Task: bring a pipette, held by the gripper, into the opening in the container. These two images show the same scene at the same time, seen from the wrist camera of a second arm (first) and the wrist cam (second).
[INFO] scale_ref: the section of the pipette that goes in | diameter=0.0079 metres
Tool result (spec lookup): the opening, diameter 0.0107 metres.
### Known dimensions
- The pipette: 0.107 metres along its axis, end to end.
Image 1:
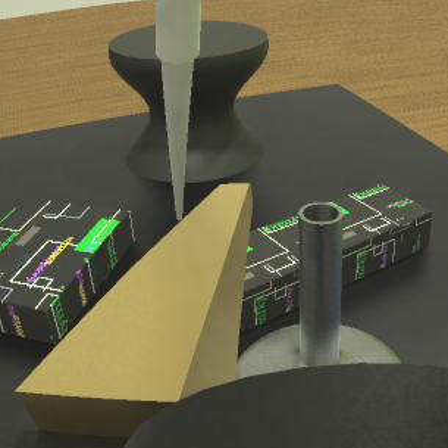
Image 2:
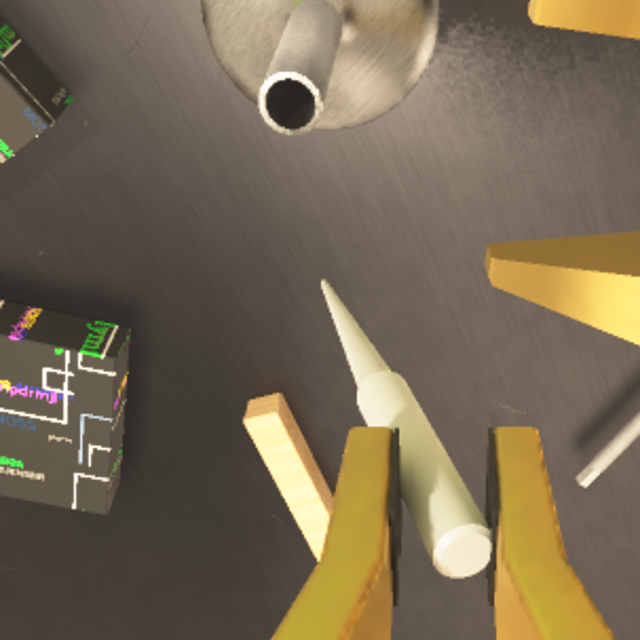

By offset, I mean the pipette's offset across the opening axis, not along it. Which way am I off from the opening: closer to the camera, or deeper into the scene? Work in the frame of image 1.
Closer to the camera.
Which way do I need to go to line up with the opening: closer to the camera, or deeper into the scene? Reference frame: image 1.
Deeper into the scene.
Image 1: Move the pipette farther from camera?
Yes
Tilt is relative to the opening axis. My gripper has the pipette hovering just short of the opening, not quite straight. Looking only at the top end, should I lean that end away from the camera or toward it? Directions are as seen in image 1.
Away from the camera.
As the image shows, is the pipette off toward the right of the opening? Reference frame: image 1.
No
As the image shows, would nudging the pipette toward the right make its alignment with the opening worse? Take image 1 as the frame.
No
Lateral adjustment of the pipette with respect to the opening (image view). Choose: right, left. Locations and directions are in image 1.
Right
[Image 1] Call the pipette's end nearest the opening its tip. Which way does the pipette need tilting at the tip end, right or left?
Right
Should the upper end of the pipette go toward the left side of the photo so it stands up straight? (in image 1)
Yes
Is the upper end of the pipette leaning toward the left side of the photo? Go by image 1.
No
